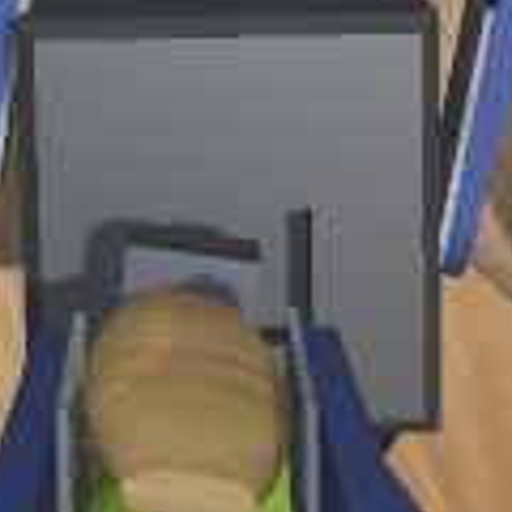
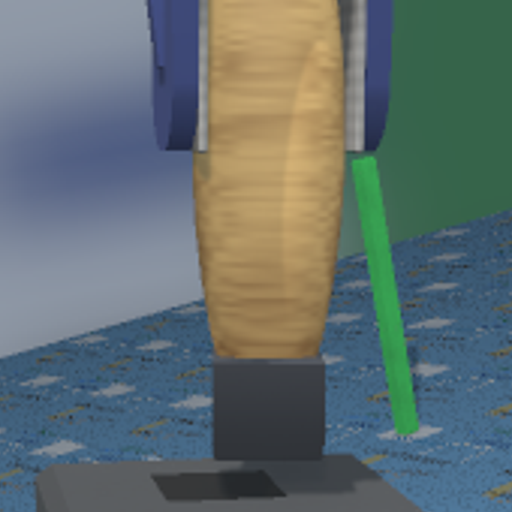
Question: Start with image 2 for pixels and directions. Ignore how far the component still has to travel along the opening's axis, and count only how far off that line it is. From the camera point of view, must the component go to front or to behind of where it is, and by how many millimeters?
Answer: To front, 1.1 mm

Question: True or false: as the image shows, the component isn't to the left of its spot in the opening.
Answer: True

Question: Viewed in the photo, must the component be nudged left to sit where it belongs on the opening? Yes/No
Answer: Yes
